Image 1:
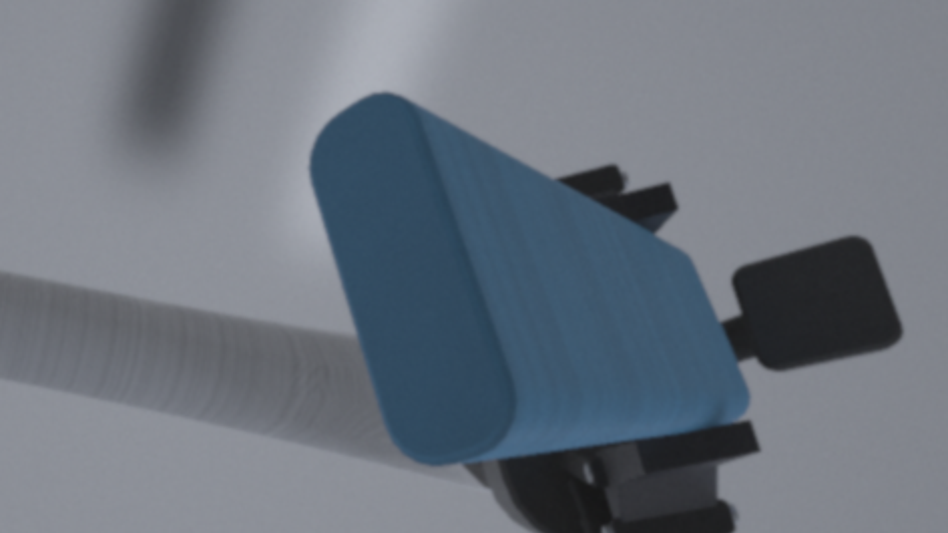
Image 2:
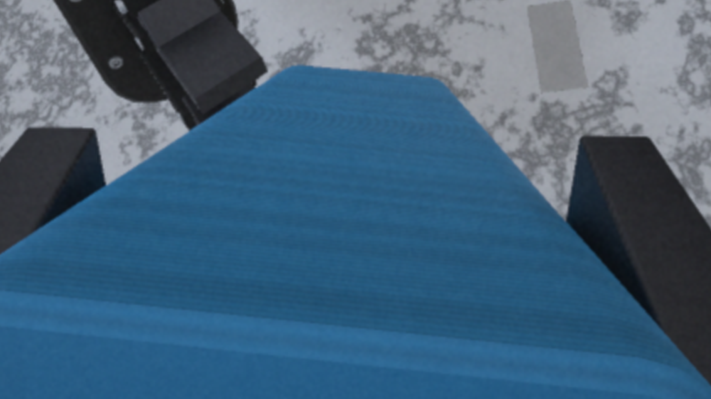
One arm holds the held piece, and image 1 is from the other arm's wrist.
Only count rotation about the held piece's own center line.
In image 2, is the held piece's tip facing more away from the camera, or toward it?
Away

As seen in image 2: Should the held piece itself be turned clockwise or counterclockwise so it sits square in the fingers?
Counterclockwise

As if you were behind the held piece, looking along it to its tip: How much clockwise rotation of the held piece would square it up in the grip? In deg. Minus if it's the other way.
-4.4

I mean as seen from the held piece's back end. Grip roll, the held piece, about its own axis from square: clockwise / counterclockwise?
Clockwise
